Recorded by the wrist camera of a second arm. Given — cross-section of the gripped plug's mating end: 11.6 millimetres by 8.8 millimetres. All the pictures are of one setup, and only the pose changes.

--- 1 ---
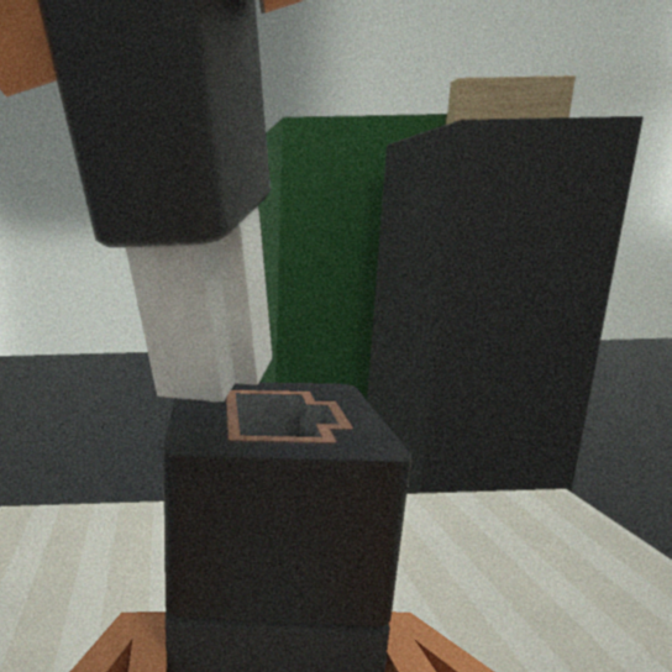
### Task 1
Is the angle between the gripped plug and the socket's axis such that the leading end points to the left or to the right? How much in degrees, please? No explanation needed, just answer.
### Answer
Right, 8°
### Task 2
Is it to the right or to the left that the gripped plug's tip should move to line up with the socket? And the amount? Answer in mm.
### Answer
Right, 6 mm
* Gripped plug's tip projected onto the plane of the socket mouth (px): x=211, y=411
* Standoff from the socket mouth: 4 mm

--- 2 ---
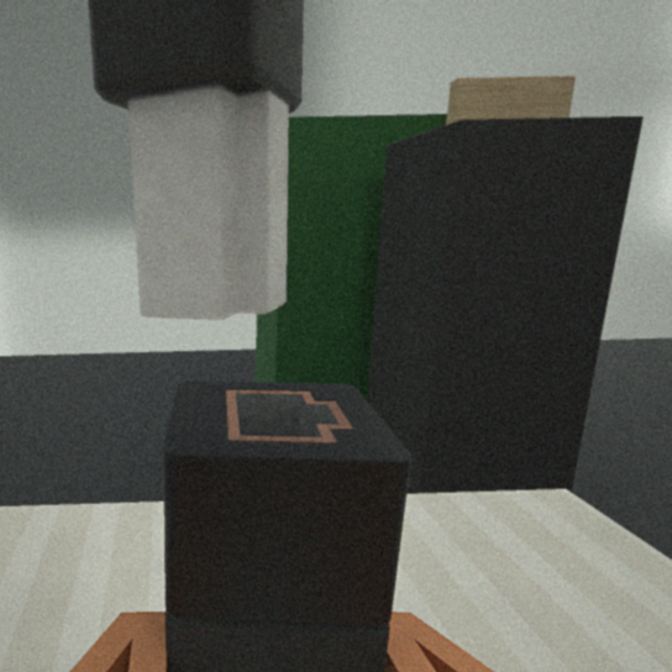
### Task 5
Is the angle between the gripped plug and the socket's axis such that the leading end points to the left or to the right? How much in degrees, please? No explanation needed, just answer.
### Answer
Right, 2°
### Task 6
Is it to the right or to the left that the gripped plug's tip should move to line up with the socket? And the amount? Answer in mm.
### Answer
Right, 6 mm
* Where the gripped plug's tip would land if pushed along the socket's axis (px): x=209, y=444
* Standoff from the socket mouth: 12 mm

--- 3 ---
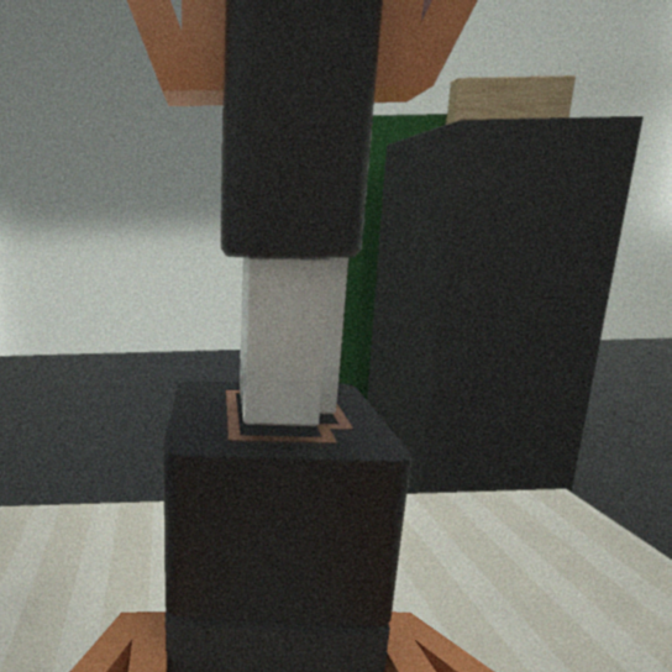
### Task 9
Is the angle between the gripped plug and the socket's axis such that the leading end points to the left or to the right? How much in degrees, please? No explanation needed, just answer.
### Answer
0°
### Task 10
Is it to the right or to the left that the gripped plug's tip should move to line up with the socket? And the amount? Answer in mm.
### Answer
0 mm
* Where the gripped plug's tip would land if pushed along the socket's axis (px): x=274, y=413
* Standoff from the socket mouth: 1 mm

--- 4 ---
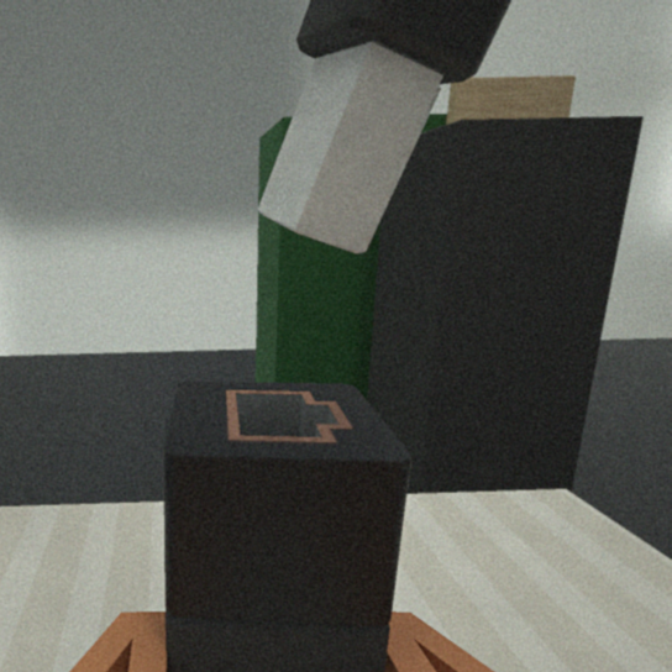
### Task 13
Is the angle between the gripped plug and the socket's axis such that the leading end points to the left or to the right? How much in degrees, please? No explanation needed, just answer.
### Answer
Left, 20°
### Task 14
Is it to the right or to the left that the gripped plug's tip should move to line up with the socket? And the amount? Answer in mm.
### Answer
Left, 2 mm
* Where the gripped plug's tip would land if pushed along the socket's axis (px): x=293, y=405
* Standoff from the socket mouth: 18 mm
